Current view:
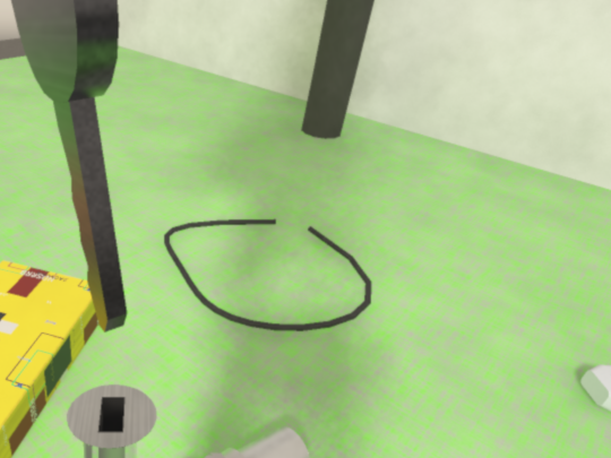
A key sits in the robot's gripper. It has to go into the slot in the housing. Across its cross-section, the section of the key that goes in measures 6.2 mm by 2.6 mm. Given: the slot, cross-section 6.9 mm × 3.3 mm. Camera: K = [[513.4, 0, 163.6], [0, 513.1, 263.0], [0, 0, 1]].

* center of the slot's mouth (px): (112, 414)
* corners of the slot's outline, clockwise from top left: (101, 397), (125, 397), (123, 432), (97, 432)
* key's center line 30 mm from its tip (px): (69, 78)
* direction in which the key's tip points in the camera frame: [0.10, 0.89, 0.45]
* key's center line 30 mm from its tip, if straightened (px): (108, 76)
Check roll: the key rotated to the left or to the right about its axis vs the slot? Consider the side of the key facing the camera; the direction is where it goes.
right
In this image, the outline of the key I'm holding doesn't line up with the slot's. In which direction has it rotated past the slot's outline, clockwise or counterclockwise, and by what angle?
Counterclockwise, 25°.
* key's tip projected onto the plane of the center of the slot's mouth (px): (112, 406)
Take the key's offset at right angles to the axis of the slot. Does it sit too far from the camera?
Yes.
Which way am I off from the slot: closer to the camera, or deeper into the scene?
Deeper into the scene.
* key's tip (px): (111, 325)
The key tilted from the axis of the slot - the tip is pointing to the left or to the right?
right
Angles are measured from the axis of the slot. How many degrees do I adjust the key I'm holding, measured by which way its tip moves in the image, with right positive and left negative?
-8°
